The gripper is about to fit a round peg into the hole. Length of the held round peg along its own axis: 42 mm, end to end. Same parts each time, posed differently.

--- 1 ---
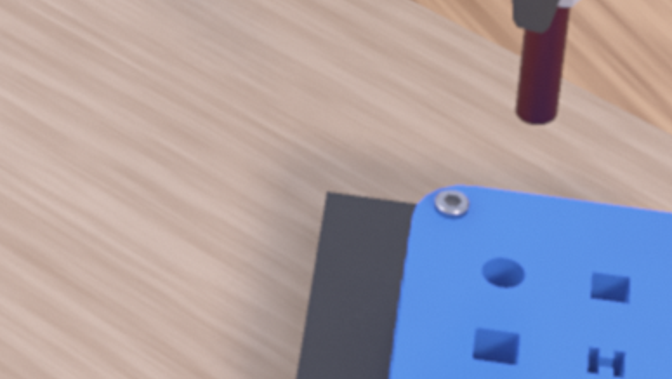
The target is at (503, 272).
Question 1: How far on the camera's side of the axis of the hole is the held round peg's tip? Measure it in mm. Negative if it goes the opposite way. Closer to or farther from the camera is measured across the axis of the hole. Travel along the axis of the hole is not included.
-11
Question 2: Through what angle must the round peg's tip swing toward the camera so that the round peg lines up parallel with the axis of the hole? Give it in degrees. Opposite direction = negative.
+2
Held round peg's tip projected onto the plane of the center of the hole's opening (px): (513, 224)
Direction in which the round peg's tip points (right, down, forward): [0.09, 0.68, 0.72]

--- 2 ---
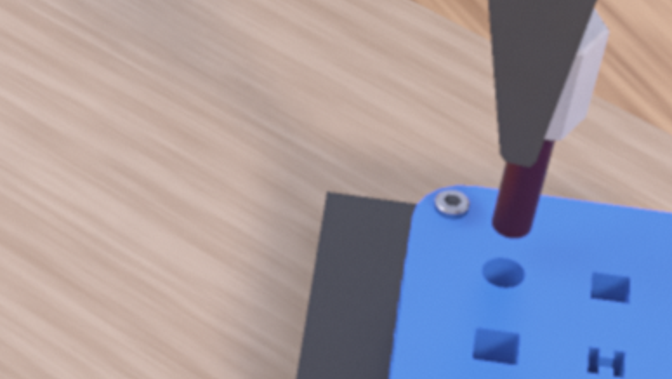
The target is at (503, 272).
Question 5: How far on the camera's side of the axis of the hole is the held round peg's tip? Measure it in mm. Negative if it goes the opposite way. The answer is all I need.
-4
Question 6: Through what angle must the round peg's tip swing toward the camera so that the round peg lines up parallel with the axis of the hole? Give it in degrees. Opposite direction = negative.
+5
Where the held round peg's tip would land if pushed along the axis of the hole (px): (505, 254)
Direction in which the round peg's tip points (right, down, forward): [0.01, 0.62, 0.78]

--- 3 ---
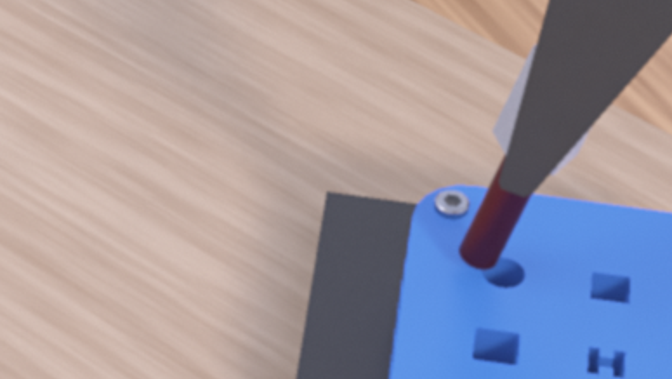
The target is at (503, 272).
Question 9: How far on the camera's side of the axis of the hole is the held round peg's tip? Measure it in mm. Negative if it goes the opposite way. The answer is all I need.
0
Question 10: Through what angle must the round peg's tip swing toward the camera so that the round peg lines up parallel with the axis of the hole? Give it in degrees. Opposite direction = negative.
+2
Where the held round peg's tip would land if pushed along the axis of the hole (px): (476, 265)
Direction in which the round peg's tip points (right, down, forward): [-0.15, 0.62, 0.77]

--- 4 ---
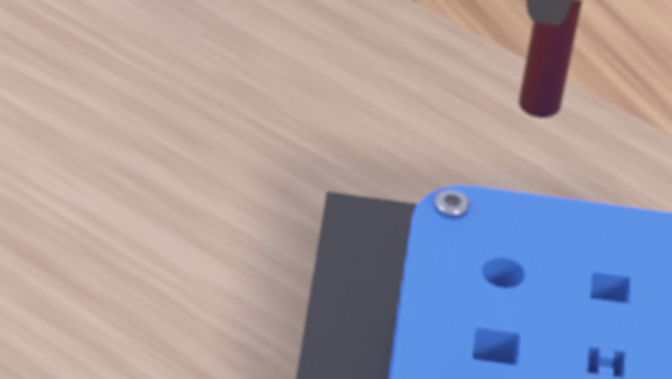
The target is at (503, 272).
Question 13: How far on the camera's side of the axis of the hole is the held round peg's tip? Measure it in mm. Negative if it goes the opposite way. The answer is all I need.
-7
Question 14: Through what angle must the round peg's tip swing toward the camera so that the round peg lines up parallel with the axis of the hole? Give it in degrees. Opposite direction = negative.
+2
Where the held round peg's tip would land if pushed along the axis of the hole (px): (511, 242)
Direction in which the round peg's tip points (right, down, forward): [0.04, 0.67, 0.74]

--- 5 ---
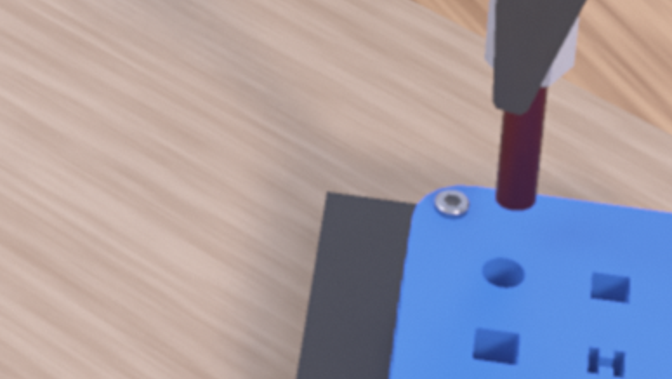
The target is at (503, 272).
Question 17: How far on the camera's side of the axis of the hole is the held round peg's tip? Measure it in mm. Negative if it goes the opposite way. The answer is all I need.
-8
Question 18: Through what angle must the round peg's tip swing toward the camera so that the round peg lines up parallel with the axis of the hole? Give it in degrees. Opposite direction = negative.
-4
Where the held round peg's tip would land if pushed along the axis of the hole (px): (508, 236)
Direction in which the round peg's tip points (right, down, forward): [0.07, 0.76, 0.65]

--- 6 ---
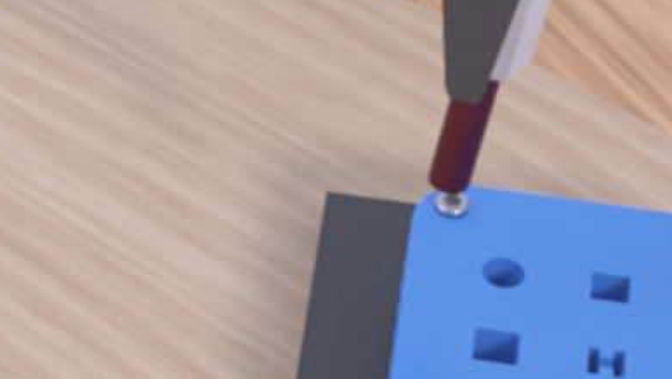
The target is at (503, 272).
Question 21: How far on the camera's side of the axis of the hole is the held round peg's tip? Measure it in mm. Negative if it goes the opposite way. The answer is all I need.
+3
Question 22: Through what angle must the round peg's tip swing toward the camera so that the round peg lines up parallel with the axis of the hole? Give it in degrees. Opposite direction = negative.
+1
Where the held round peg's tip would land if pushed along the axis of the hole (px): (432, 276)
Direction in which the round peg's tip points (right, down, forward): [-0.05, 0.67, 0.74]
